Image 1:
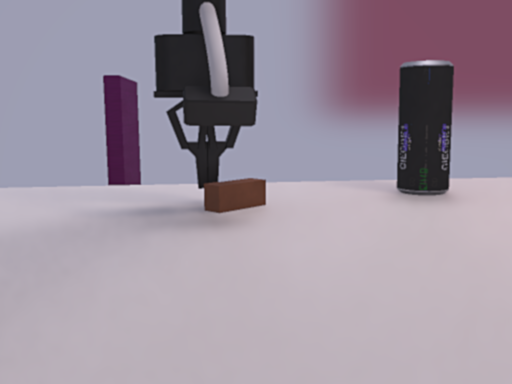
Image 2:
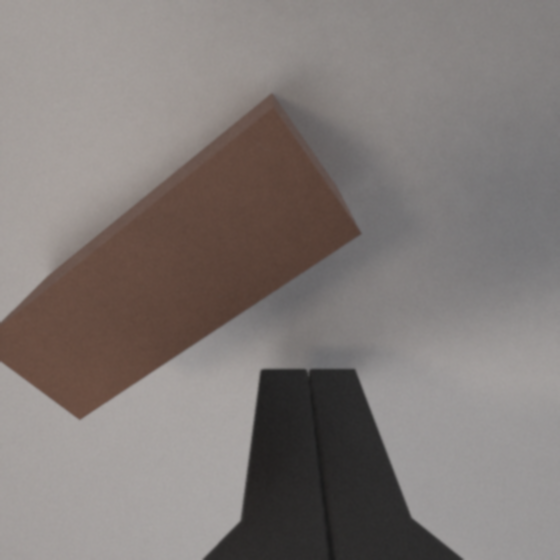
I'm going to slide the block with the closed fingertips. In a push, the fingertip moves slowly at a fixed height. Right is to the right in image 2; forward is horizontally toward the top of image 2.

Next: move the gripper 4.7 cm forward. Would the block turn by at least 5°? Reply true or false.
true

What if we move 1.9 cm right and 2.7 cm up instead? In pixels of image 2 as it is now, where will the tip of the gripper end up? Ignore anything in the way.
(449, 537)

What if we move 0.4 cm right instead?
(326, 406)
